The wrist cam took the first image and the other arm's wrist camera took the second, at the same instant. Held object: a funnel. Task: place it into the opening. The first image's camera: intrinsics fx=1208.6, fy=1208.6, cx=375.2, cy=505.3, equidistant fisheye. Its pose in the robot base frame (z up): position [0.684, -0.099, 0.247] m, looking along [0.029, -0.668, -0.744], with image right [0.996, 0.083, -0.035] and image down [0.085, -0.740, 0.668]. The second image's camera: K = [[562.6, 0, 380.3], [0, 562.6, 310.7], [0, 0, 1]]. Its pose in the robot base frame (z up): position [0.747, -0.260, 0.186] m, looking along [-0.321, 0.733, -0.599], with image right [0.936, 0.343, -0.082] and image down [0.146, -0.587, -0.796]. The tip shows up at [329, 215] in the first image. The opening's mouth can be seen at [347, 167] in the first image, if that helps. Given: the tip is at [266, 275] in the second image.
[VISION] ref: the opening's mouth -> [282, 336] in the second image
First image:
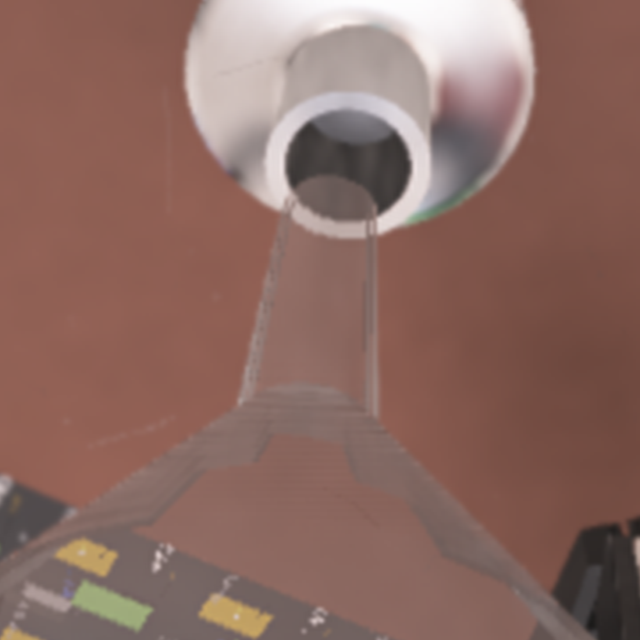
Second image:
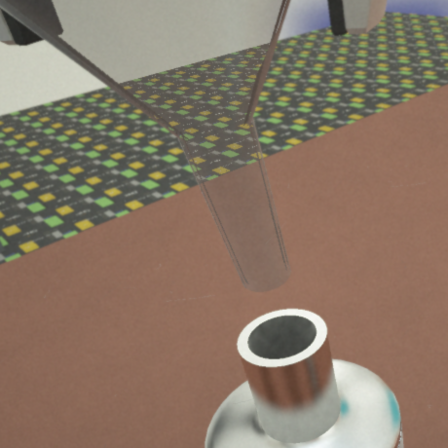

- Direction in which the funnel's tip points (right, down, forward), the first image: [0.04, -0.76, 0.65]
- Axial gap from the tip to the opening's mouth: 16.7 mm
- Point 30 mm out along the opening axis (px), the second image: [256, 228]
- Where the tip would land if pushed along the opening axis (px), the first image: [338, 156]
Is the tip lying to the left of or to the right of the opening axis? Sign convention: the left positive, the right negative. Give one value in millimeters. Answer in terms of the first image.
1.5
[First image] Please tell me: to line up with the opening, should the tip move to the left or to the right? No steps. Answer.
Right
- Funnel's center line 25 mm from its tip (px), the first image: [314, 353]
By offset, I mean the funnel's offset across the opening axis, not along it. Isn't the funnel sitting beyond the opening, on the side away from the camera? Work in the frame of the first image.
No
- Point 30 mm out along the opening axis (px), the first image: [333, 283]
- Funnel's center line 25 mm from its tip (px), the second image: [234, 180]
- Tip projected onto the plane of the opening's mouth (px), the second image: [280, 331]
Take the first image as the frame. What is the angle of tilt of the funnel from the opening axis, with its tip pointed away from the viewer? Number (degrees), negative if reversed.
-7
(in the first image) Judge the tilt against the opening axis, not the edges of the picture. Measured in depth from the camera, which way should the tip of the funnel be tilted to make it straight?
Away from the camera
